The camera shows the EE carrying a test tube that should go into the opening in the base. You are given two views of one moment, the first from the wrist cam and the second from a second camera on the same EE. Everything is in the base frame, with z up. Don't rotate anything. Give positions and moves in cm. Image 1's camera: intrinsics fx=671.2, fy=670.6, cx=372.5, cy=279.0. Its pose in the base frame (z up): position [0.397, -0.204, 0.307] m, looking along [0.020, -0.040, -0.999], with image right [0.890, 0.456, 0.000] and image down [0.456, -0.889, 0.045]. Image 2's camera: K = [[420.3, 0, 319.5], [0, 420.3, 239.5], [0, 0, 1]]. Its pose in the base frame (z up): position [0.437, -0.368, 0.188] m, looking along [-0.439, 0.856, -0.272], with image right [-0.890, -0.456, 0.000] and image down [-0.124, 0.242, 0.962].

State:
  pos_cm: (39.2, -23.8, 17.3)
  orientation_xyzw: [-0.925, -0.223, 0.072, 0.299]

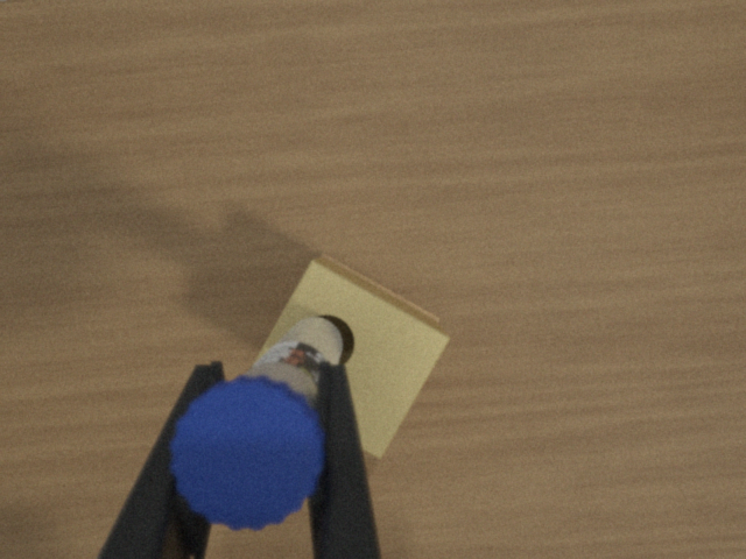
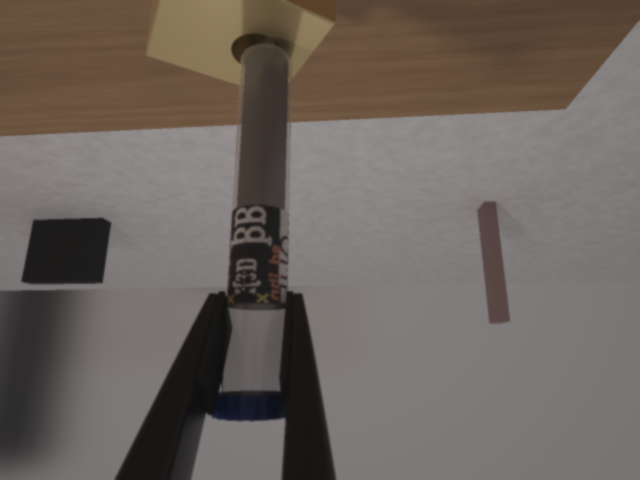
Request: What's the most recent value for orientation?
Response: [-0.925, -0.223, 0.072, 0.299]
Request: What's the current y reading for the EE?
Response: -23.8 cm
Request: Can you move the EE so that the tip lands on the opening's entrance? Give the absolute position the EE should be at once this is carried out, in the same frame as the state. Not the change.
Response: (39.5, -23.6, 17.0)
